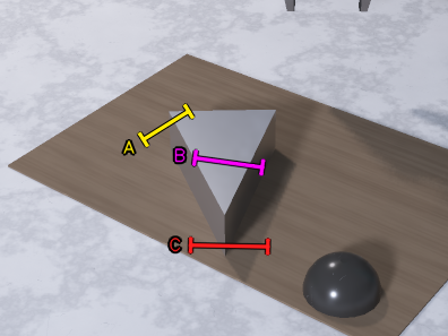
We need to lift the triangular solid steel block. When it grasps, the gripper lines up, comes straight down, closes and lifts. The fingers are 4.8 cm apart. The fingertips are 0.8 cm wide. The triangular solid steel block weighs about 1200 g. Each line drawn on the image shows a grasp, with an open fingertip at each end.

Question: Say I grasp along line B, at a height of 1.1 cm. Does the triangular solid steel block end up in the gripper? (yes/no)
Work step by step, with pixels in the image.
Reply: Open fingertips: (195, 157) and (262, 167)
Way in: a finger hits the triangular solid steel block at (195, 129).
Answer: no
